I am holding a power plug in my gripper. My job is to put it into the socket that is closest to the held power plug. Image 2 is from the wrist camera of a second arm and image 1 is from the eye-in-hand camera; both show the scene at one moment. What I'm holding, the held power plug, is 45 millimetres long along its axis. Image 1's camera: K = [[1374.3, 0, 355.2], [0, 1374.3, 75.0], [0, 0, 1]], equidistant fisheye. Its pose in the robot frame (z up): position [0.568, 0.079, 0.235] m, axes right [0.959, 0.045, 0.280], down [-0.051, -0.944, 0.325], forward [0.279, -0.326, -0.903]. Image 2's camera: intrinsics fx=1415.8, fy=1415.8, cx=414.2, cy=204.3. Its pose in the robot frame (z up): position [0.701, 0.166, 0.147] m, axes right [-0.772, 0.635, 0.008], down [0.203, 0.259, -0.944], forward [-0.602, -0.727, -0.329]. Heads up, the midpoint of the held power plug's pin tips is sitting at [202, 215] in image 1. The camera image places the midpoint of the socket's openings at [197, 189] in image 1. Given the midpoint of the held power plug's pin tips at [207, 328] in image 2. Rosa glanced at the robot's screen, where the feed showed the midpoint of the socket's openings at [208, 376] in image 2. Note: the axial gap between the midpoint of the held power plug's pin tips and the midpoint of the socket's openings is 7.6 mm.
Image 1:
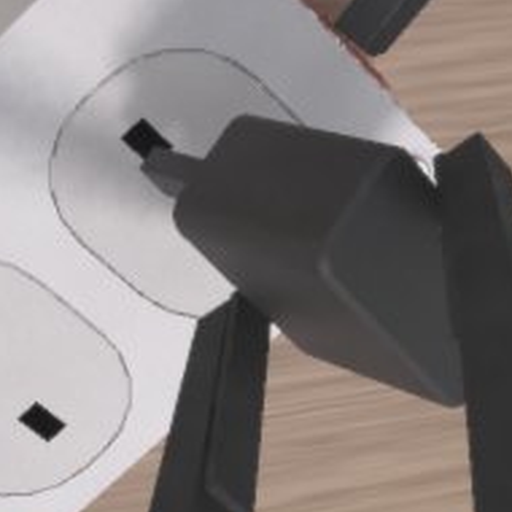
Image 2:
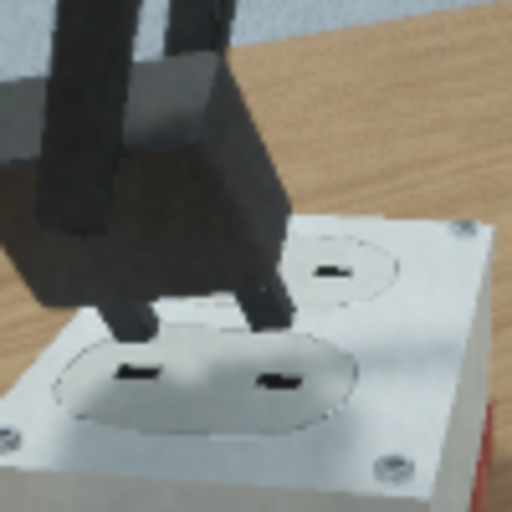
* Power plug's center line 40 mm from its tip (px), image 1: [402, 276]
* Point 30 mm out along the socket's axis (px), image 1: [238, 282]
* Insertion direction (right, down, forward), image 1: [-0.28, -0.33, 0.90]
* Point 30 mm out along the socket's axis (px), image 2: [199, 190]
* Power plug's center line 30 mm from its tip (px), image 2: [130, 190]
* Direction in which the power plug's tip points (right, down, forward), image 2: [0.25, 0.69, 0.68]
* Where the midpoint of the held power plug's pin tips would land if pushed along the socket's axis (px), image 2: [209, 374]
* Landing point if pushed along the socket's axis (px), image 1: [193, 194]

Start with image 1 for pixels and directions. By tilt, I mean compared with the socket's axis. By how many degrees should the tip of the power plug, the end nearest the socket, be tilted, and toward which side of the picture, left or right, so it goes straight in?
29° to the right

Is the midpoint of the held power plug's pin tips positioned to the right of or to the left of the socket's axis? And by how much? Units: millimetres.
Left, 1 mm

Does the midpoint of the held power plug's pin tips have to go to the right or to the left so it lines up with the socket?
Right

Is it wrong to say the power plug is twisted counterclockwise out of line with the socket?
Yes

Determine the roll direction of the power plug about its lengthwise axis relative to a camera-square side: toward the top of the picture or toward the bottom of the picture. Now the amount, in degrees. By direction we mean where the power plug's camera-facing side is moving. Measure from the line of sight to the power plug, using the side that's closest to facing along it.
Up, 22°
